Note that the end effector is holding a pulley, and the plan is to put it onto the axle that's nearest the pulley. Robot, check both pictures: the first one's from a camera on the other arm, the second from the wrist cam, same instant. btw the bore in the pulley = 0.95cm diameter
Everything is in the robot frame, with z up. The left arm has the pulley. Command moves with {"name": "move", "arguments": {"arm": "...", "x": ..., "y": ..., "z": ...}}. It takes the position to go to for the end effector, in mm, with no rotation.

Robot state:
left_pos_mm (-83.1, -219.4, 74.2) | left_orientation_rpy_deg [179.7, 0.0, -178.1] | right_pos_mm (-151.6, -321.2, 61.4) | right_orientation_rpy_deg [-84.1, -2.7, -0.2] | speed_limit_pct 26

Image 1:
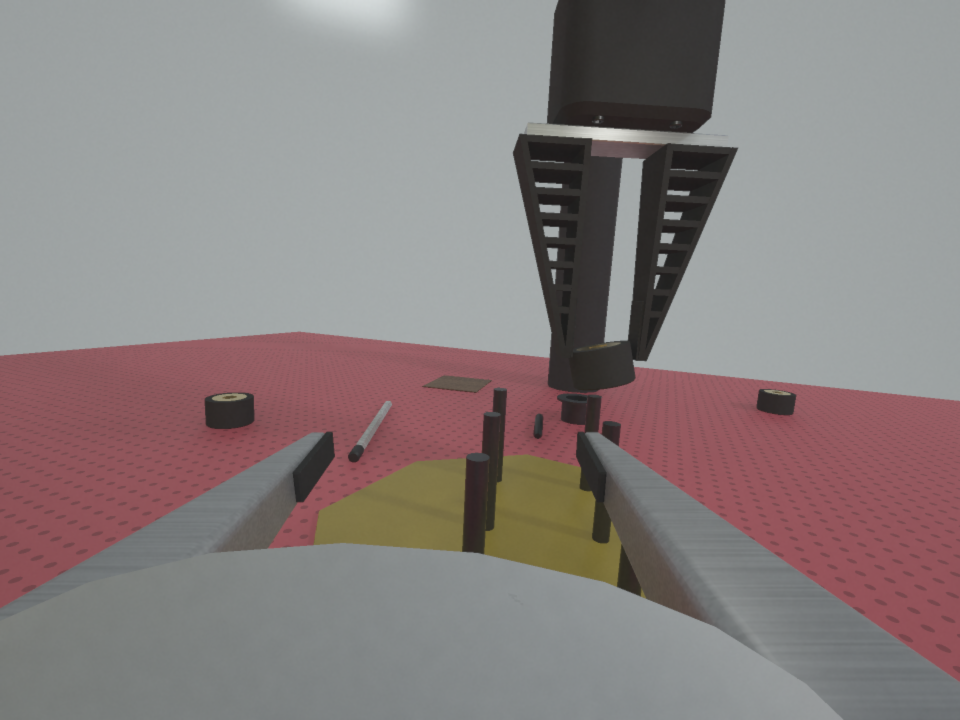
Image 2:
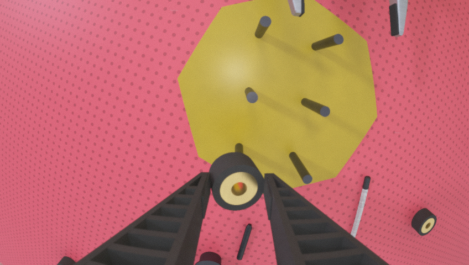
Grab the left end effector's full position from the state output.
(-83.1, -219.4, 74.2)
